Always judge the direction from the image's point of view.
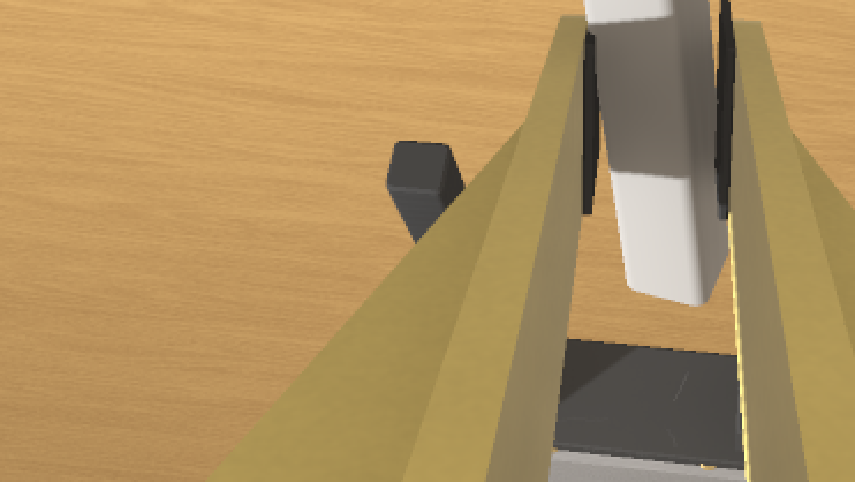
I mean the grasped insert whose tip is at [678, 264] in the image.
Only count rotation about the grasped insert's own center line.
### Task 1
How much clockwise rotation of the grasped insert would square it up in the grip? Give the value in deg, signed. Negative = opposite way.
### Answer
-20
